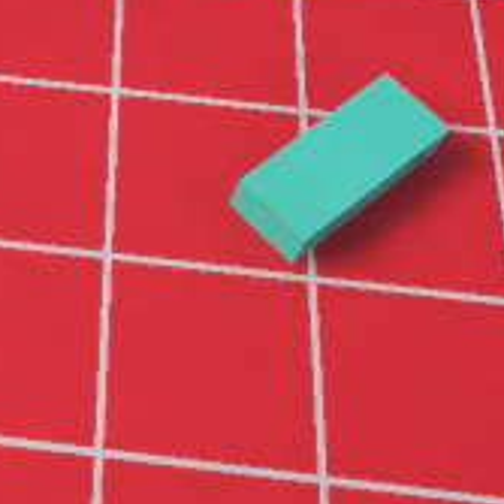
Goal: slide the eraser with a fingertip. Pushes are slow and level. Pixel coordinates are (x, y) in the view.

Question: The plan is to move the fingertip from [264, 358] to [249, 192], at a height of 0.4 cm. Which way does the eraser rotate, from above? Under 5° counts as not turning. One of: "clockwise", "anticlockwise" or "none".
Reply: clockwise
